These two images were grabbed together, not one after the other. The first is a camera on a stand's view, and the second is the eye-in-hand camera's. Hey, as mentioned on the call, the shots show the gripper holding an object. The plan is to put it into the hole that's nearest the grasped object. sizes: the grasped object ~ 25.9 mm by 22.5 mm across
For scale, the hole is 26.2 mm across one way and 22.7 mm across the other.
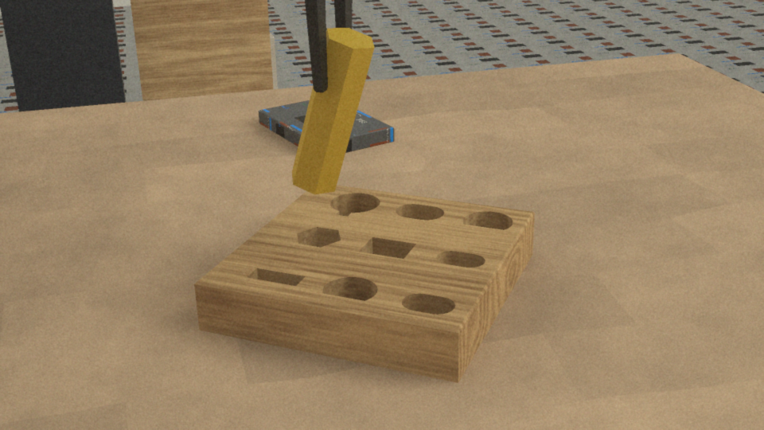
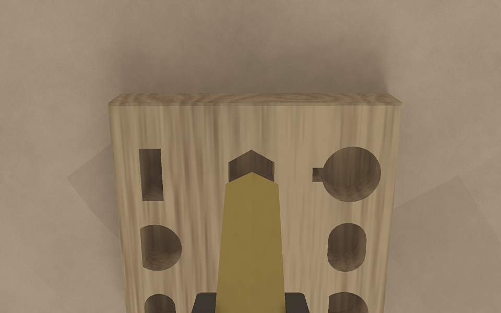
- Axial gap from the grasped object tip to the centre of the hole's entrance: 32 mm
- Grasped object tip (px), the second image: (251, 195)
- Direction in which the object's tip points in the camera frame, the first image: [-0.26, 0.83, 0.50]
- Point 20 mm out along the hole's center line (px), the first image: (316, 202)

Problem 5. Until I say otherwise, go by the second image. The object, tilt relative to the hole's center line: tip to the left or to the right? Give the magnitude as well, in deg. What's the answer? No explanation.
1° right
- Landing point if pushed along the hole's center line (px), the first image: (316, 236)
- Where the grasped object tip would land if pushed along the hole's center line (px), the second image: (251, 171)

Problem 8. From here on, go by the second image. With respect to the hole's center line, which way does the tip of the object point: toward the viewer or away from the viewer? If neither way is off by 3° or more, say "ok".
Toward

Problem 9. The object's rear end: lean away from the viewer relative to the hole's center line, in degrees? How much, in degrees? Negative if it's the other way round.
18
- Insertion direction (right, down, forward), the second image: [0.00, -0.30, 0.95]

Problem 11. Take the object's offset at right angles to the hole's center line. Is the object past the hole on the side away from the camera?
No

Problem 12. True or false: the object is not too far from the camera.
True
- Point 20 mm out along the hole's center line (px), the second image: (251, 189)
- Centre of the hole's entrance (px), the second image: (251, 175)
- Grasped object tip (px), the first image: (313, 181)
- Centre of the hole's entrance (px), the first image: (318, 236)

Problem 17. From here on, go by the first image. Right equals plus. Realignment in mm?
1 mm

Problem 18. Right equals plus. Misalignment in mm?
-1 mm

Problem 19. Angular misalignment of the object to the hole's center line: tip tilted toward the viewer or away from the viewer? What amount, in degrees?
9° away
